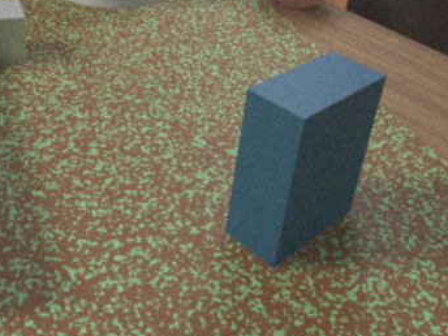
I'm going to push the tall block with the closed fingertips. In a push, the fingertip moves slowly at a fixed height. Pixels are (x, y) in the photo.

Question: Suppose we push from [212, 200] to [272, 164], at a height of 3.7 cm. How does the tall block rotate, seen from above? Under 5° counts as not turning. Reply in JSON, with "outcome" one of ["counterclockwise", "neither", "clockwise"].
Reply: {"outcome": "neither"}
